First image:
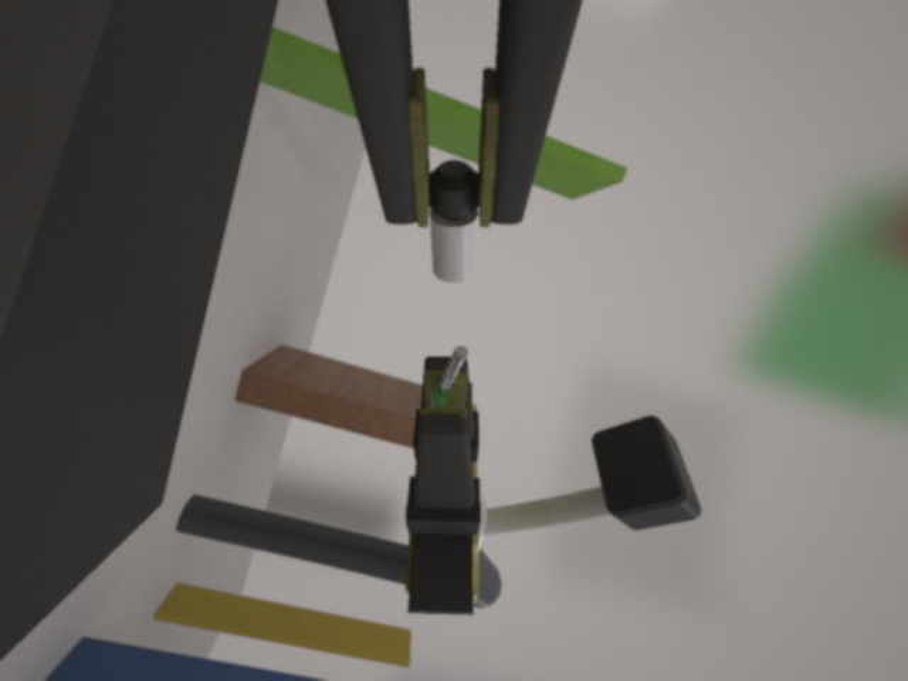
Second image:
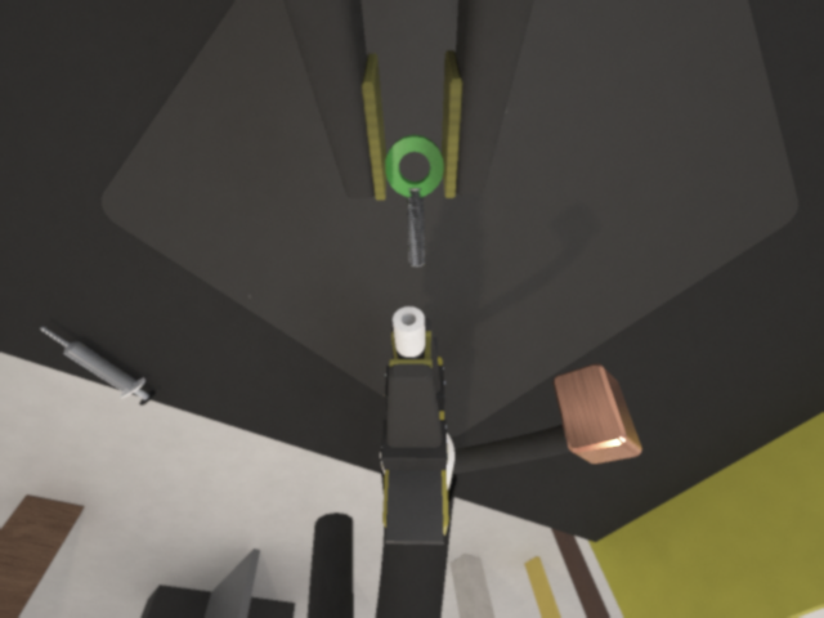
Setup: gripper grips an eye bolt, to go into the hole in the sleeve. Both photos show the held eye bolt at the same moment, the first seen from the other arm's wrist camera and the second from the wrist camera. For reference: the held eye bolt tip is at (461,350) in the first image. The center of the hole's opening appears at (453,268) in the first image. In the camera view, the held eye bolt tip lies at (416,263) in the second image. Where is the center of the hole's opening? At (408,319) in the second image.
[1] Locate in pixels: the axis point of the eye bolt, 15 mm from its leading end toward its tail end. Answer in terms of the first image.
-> (446,380)
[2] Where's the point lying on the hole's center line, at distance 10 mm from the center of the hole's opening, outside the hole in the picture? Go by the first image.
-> (453,299)
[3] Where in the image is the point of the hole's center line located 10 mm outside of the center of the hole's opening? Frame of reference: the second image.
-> (407,298)
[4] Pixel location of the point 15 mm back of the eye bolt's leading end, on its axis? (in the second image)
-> (415,205)
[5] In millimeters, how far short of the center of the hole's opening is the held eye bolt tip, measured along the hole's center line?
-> 26.4 mm
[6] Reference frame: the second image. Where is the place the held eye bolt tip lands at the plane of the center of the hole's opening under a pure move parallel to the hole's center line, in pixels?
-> (418,324)
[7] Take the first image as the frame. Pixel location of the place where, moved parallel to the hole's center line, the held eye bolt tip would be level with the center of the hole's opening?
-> (463,277)
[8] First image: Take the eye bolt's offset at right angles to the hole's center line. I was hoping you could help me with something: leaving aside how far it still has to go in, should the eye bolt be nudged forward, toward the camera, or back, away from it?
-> back
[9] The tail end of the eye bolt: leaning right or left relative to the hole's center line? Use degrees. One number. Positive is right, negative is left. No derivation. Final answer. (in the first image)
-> -17
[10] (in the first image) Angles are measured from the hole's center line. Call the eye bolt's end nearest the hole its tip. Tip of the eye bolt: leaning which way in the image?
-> Right
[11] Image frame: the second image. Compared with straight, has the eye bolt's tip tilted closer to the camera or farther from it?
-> Closer to the camera.
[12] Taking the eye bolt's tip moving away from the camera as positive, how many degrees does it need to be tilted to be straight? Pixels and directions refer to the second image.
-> 17°
